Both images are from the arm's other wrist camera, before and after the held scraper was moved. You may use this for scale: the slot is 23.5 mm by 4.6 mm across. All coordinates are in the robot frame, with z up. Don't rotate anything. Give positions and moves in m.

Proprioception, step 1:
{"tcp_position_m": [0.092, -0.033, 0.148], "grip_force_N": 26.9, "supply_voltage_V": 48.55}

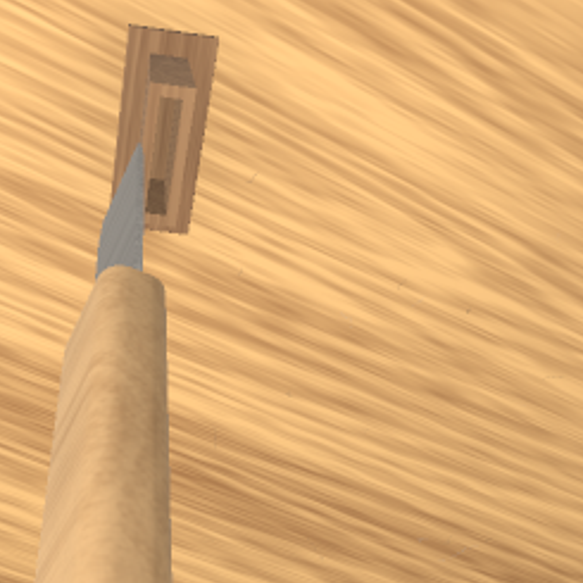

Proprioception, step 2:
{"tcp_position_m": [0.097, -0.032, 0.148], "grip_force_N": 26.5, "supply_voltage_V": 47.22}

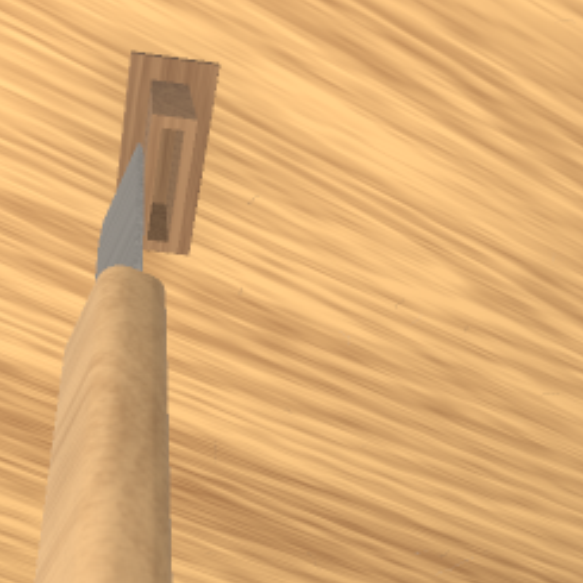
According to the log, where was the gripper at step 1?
[0.092, -0.033, 0.148]
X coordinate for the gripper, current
0.097 m
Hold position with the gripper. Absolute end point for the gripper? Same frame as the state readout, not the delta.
[0.097, -0.032, 0.148]
